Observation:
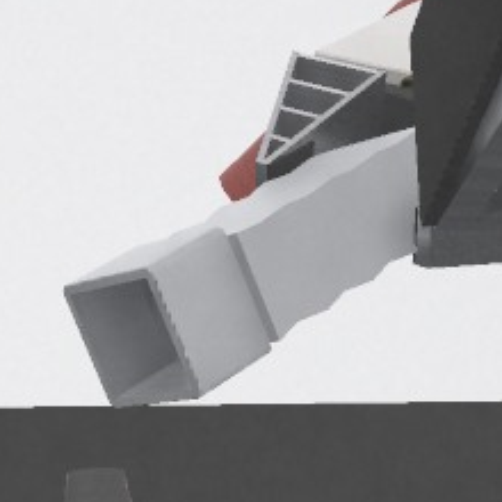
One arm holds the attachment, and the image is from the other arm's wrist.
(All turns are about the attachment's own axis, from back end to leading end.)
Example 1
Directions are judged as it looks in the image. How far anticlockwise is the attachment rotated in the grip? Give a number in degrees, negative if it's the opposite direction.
27
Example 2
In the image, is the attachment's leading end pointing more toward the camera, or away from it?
toward
